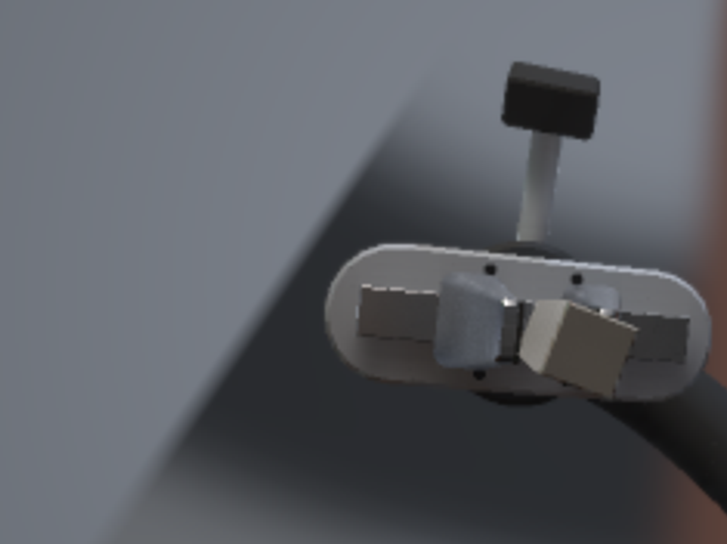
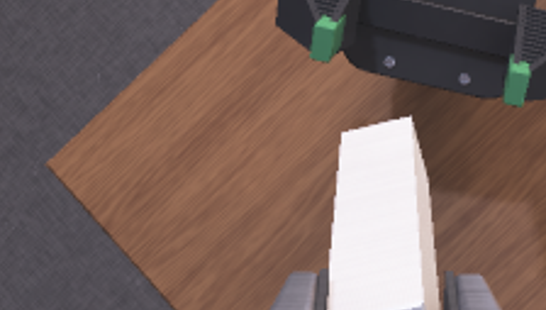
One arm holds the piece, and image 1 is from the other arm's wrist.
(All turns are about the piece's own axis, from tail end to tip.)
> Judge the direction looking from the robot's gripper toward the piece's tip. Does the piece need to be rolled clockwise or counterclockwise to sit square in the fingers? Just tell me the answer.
Clockwise
